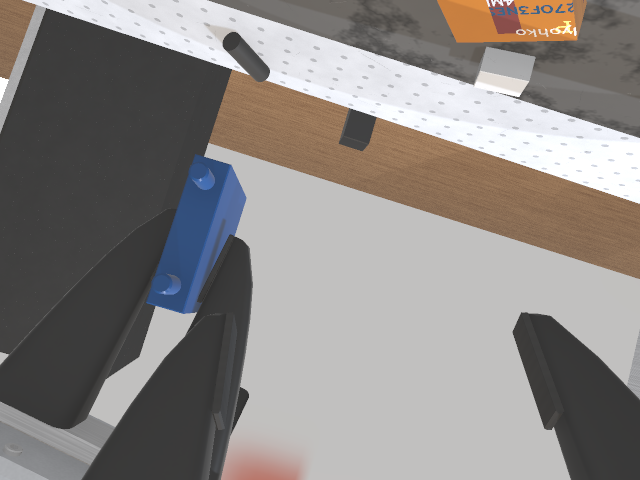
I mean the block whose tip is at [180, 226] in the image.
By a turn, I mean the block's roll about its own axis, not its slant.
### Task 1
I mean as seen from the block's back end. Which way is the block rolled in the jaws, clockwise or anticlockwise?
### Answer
clockwise
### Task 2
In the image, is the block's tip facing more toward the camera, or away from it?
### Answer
toward
